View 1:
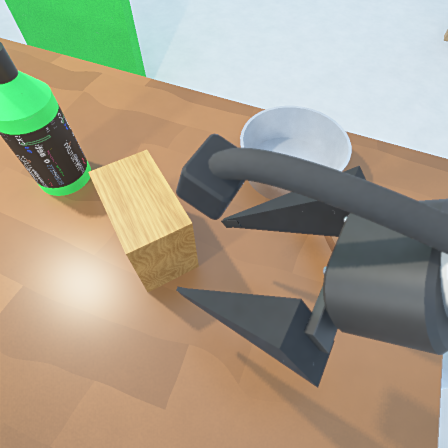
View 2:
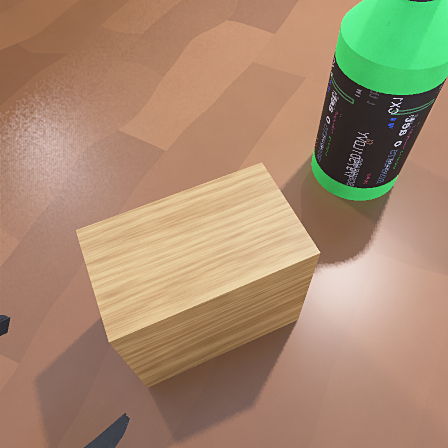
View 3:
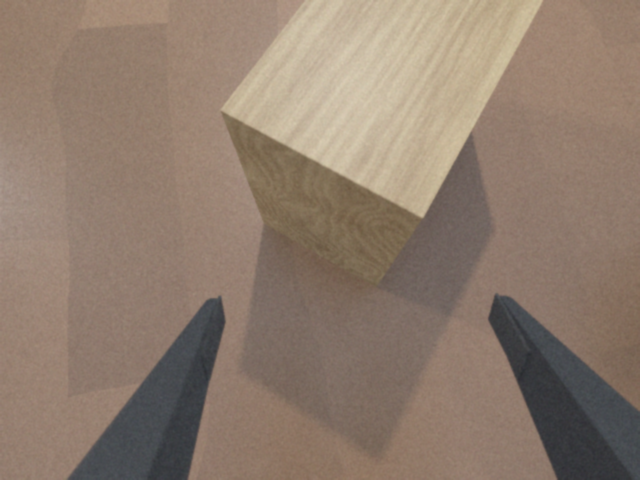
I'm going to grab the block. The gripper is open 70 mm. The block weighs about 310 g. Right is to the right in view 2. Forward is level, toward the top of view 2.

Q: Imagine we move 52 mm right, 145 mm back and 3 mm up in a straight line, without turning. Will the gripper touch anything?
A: No
